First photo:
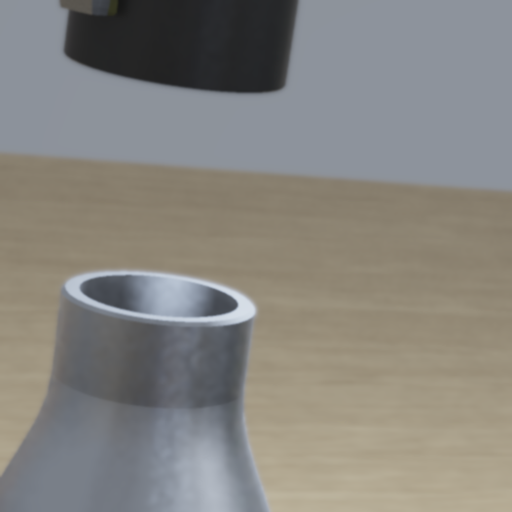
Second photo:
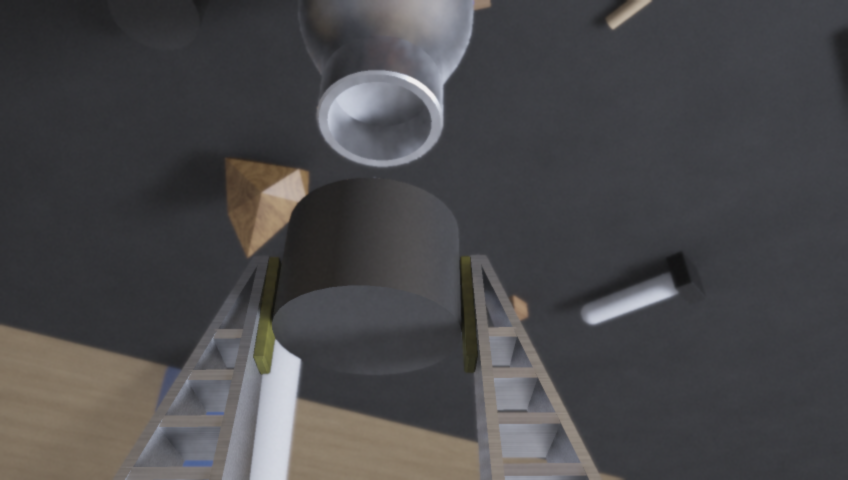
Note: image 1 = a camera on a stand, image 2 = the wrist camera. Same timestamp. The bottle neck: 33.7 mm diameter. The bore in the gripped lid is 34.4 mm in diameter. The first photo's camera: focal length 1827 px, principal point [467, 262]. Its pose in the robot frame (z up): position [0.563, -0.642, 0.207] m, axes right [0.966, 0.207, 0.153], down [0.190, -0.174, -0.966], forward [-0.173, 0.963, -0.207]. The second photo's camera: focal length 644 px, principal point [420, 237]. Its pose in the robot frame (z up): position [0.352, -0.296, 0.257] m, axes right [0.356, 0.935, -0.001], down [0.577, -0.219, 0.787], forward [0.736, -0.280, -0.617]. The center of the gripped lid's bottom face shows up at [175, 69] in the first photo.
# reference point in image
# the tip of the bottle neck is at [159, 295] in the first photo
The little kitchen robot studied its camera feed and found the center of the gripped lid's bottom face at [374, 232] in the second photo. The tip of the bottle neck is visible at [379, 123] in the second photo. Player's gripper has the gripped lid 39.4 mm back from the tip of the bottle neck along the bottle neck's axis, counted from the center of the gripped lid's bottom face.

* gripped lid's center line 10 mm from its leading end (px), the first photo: [183, 11]
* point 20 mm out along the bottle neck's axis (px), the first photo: [173, 183]
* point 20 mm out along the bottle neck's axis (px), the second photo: [376, 178]
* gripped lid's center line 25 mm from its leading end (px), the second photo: [367, 332]
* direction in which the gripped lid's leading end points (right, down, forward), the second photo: [0.01, -0.81, 0.59]
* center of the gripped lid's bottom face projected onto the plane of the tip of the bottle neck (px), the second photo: [380, 115]
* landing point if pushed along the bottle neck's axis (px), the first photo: [148, 291]
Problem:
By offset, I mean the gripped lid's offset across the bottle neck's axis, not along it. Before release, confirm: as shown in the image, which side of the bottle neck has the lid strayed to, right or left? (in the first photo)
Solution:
Left
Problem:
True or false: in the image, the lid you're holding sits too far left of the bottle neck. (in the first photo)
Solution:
True
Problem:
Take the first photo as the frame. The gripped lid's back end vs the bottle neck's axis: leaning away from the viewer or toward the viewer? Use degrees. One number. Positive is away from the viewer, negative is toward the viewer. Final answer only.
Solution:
-2
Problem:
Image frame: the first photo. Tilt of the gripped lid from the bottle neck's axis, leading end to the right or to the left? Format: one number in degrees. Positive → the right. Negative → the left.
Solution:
-1
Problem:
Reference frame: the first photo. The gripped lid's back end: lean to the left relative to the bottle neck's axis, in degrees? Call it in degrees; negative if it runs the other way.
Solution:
-1
